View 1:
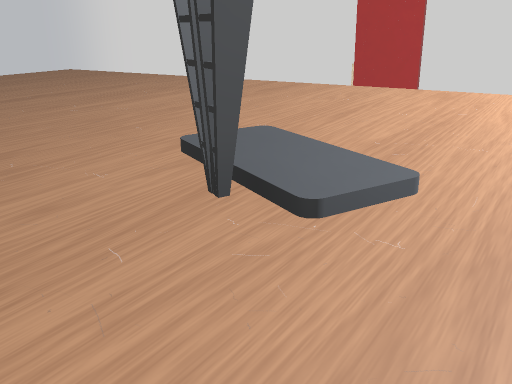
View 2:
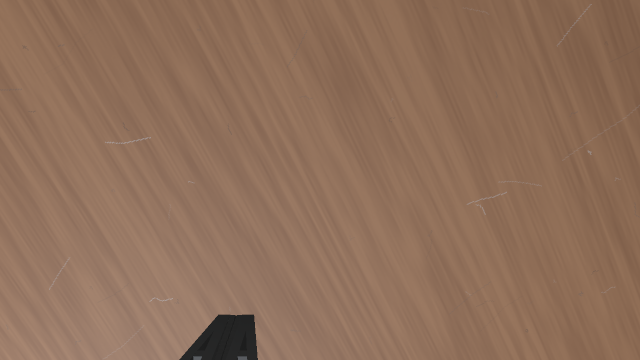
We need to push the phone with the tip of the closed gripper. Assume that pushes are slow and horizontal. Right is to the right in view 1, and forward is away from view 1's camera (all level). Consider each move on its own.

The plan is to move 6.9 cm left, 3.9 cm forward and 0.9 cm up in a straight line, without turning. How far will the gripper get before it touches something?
All the way

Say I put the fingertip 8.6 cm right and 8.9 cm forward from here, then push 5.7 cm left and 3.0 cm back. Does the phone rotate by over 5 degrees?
No.

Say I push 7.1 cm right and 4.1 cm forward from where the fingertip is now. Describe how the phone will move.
It slides, and turns counterclockwise by about 35° (seen from above).
